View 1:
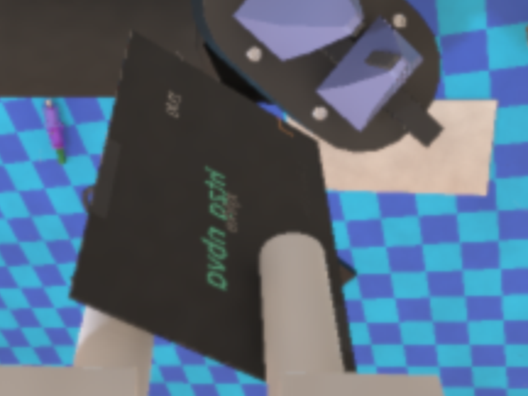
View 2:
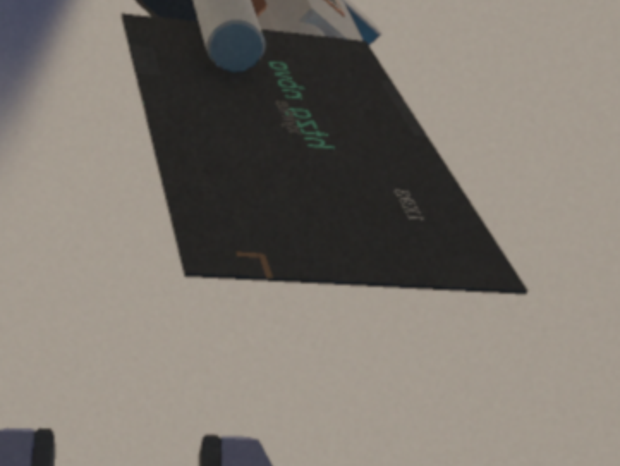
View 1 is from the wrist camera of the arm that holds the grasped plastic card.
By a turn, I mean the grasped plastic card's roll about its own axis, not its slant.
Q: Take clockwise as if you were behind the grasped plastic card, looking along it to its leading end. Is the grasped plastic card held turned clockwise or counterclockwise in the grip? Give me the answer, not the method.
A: clockwise

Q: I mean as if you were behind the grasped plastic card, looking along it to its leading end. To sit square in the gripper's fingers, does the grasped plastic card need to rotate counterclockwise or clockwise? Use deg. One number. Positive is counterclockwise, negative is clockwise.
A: +32

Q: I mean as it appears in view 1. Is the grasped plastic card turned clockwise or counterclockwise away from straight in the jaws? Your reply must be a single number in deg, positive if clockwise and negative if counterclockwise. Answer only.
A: +32

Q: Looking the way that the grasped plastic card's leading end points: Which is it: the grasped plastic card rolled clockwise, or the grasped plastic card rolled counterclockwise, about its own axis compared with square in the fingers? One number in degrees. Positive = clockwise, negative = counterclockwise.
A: +32
